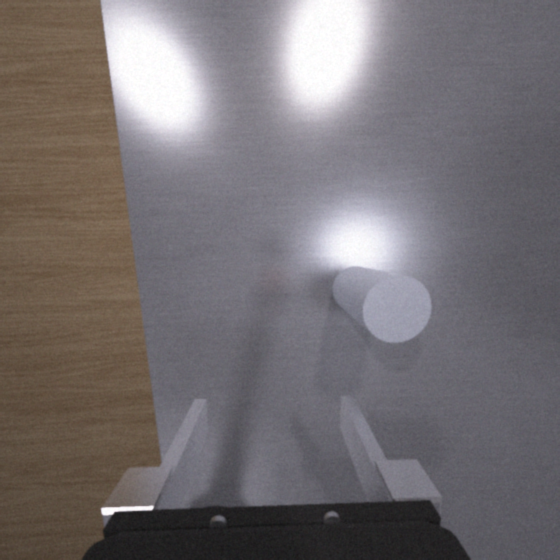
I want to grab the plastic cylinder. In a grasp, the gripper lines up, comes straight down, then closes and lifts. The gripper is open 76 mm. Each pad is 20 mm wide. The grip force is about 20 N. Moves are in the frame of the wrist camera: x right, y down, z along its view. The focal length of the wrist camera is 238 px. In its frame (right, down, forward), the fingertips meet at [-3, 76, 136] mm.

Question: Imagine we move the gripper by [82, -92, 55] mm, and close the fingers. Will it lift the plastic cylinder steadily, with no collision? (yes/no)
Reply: no
